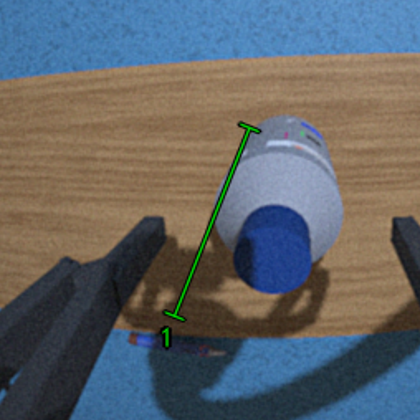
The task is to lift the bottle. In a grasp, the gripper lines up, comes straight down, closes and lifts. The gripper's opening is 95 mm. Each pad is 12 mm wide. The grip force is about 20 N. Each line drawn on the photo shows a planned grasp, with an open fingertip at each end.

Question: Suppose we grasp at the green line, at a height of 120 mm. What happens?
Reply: The fingers miss it, and close on air.
